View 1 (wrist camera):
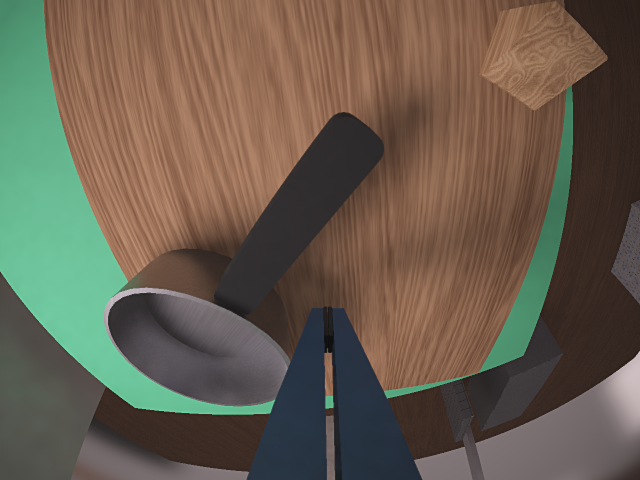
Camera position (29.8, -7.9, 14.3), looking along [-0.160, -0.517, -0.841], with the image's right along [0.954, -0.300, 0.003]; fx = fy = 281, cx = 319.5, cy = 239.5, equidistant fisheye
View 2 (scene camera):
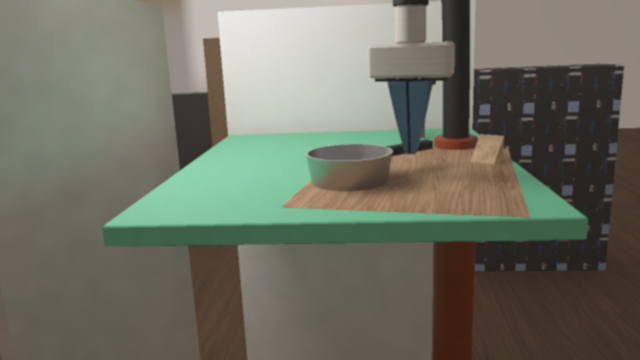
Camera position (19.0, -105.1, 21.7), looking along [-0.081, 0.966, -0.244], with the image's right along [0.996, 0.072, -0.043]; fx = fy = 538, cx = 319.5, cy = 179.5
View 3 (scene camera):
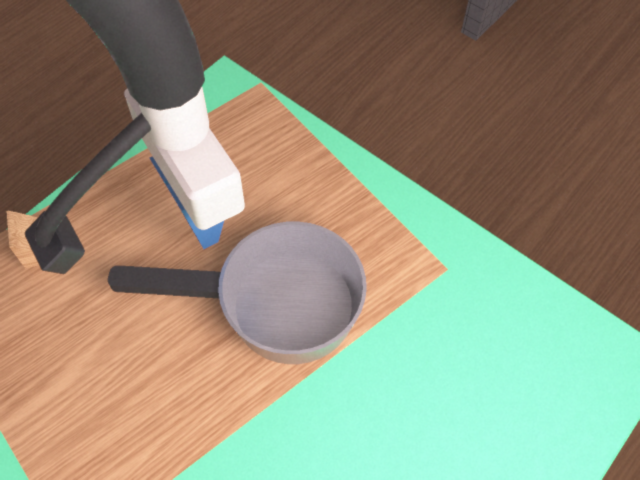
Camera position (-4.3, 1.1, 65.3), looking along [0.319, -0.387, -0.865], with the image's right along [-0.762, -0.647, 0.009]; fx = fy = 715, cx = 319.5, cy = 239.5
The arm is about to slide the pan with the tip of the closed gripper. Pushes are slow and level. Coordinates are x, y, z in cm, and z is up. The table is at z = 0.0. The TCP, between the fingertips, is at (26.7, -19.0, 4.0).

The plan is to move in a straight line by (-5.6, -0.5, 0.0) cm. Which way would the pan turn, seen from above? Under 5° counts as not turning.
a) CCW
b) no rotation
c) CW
b

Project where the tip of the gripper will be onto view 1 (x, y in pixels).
(242, 337)

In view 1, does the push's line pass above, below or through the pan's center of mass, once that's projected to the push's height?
Through it
